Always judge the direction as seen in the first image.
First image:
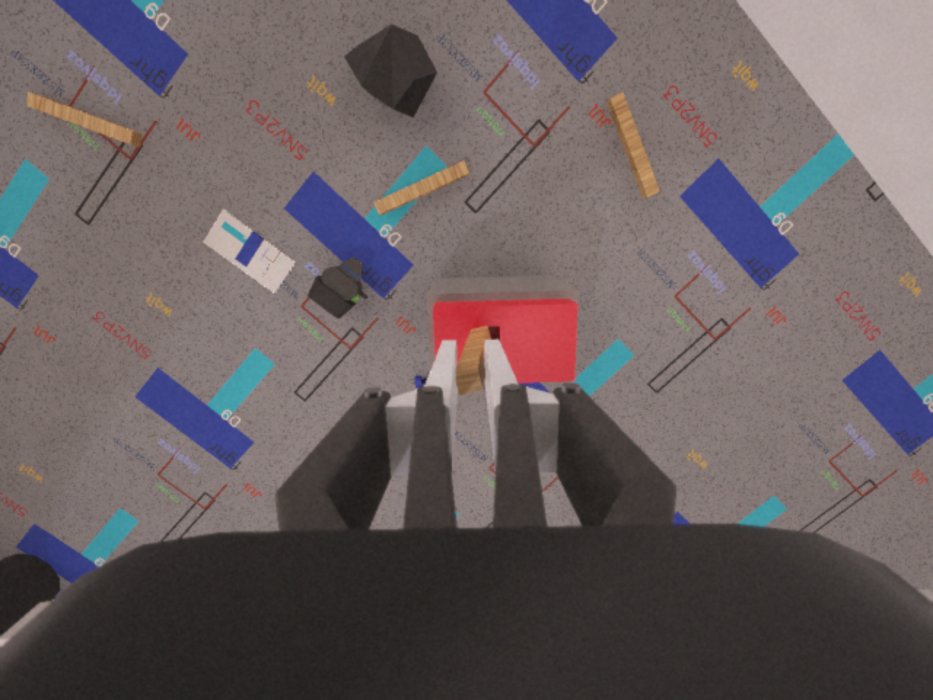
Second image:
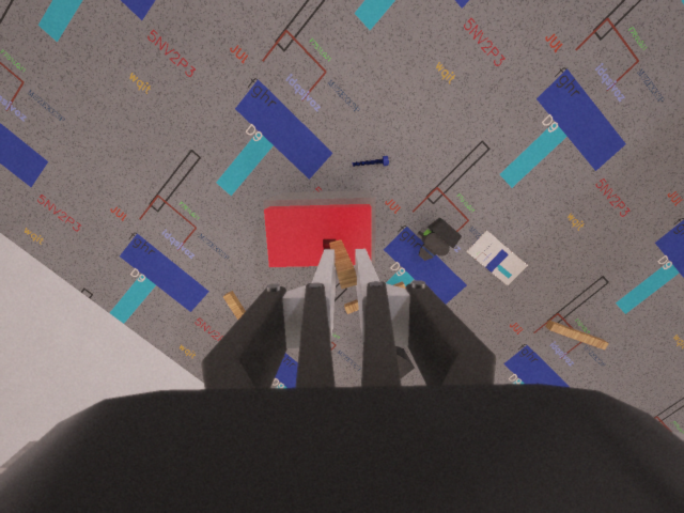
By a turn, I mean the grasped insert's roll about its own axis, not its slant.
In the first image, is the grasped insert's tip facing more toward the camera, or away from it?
away
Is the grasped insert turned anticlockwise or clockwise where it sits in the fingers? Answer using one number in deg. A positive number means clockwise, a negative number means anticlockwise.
-13
